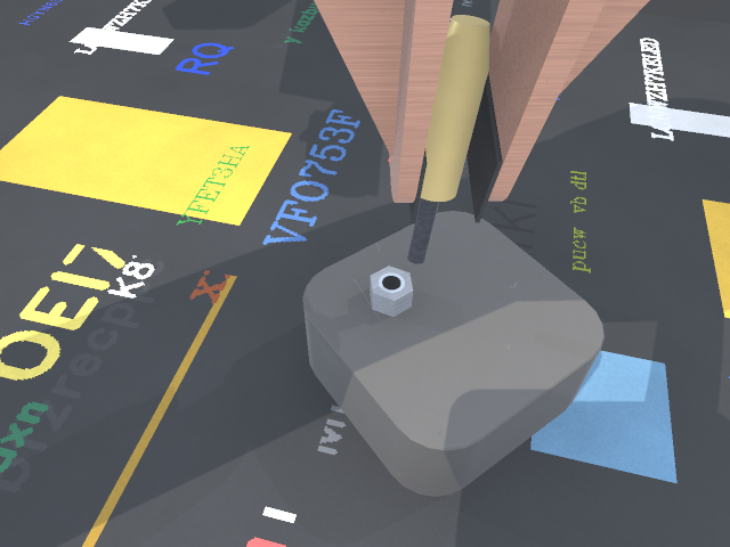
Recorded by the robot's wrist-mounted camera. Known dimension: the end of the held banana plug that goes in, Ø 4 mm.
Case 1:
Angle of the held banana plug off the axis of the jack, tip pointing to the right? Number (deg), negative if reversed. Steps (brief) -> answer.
Tip at (415,260)
30 mm back along its center line: (445,132)
If it were straight, that would be at (428,145)
The difference has a component of 16.7 px to the right
At about 5.53 px/mm, that's 16.7 / 5.53 = 3.0 mm
Its upper end leans asin(3.0 / 30) = 6° that way, so its tip points to the left
So: -6

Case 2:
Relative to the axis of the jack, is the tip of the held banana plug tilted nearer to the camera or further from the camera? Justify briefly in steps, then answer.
If it were straight, the held banana plug would be seen about 43° from end-on
It's seen about 54° from end-on
Its upper end leans 54 - 43 = 11° further from the camera, so its tip points nearer to the camera
So: nearer

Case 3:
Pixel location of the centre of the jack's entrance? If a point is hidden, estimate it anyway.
(391,282)

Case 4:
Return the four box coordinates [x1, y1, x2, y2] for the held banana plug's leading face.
[409, 256, 421, 264]

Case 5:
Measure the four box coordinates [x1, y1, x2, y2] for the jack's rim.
[382, 275, 401, 290]

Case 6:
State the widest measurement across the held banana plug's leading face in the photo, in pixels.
13

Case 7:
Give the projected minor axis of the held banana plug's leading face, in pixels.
8

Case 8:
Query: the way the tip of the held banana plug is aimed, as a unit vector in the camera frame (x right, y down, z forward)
[-0.13, 0.78, 0.62]

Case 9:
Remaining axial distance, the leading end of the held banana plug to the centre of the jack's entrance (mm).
7.6 mm

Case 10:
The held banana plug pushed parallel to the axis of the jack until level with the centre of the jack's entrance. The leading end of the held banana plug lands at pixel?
(413,283)
